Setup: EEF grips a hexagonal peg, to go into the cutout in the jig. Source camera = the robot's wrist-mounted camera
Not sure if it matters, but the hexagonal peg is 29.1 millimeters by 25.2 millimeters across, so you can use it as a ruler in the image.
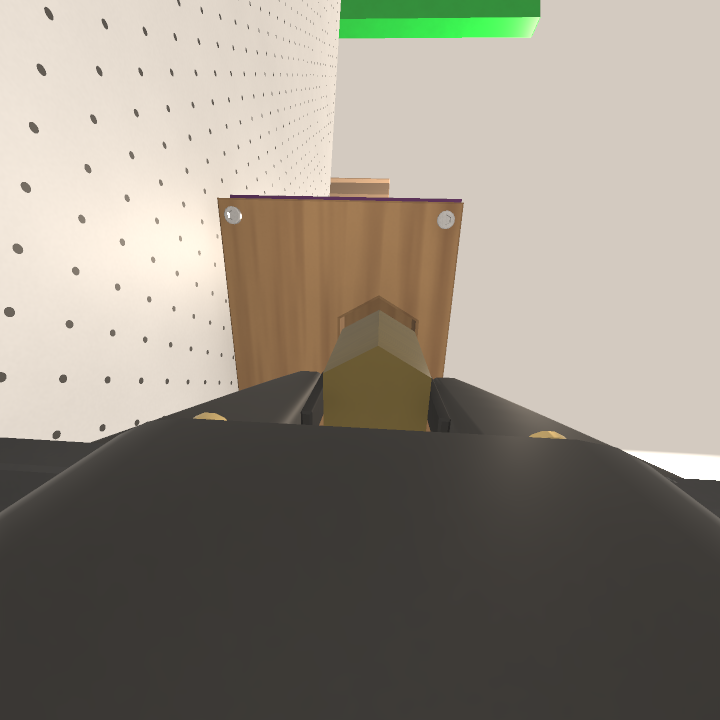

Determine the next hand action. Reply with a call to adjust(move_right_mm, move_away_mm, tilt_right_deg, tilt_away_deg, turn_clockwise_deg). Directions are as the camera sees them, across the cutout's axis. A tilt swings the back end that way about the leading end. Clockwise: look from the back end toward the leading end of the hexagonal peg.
adjust(-0.4, -0.4, 0, 0, 0)

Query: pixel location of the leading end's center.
(377, 350)

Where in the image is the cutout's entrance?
(376, 341)

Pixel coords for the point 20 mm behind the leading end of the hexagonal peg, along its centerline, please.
(376, 371)

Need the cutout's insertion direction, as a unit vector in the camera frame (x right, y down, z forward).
[0.06, -0.34, 0.94]

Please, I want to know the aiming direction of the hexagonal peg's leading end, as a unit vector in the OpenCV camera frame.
[0.06, -0.34, 0.94]

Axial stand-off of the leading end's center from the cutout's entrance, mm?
9.4 mm

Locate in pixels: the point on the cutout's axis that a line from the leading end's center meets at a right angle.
(376, 349)

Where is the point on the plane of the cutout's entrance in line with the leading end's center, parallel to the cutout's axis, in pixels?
(377, 342)
